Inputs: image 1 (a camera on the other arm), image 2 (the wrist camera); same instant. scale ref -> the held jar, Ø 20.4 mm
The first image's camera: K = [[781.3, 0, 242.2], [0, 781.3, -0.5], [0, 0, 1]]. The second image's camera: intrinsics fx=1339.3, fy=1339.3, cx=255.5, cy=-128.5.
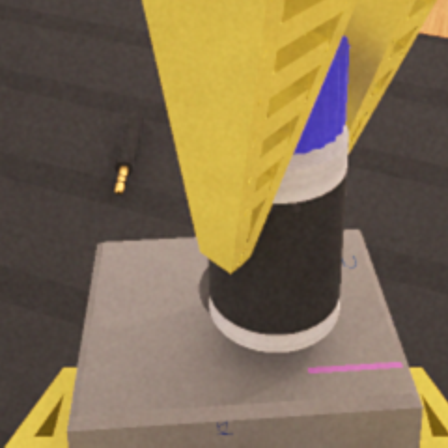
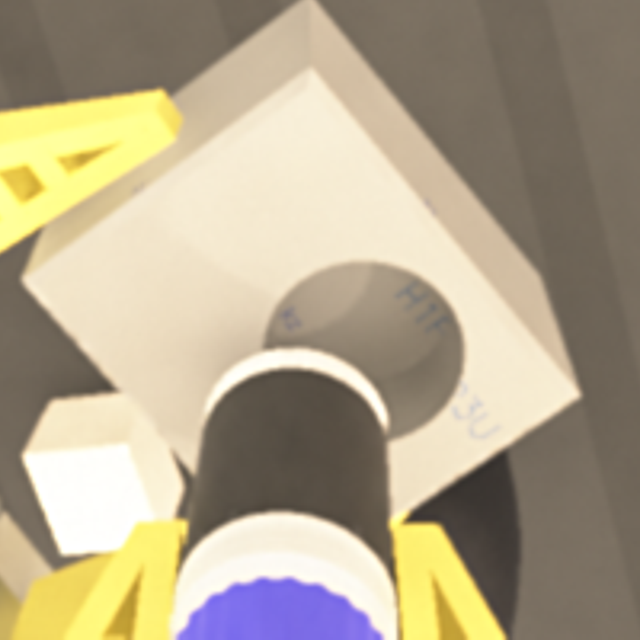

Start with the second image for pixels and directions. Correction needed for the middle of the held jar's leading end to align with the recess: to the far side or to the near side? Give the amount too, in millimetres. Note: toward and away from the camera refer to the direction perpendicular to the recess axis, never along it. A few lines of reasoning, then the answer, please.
The second image: leading end at (296, 420), recess at (363, 353)
The first image: leading end at (274, 311), recess at (265, 286)
Let g be the gap along the axis, d the offset away from the second image's camera, and s the offset to the right in the second image
s ≈ -7.9 mm
In the second image it looks 6.6 mm out along the axis: 0.52 g + 0.85 d + 0.04 s = 6.6
In the first image it looks -3.7 mm out along the axis: 0.78 g - 0.32 d + 0.54 s = -3.7
Solving: g = 3.2 mm, d = 6.1 mm
So: 6.1 mm to the near side
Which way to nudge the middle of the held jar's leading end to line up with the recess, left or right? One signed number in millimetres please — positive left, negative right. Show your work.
Leading end at (296, 420), recess at (363, 353)
Gap along the axis ≈ 3.2 mm
Pushed straight in, it lands at (296, 403)
Its miss has a component of 69.2 px left
Scale that way ≈ 8.77 px/mm
Offset = 69.2 / 8.77 = 7.9 mm
So: -7.9
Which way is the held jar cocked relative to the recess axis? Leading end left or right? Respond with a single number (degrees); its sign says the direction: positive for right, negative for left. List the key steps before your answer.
Leading end at (296, 420)
30 mm back along its center line: (284, 627)
If it were straight, that would be at (294, 620)
The difference has a component of 10.4 px left
At about 11.04 px/mm, that's 10.4 / 11.04 = 0.9 mm
Its tail end leans asin(0.9 / 30) = 2° that way, so its leading end points right
So: 2
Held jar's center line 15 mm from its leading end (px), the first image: (275, 233)
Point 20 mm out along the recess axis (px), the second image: (372, 465)
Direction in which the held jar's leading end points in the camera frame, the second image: [0.07, -0.23, 0.97]
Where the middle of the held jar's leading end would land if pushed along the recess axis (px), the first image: (273, 328)
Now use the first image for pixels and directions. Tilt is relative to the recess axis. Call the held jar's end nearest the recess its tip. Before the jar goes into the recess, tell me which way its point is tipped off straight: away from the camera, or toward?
Away
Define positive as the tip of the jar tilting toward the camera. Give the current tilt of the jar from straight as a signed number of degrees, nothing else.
-2
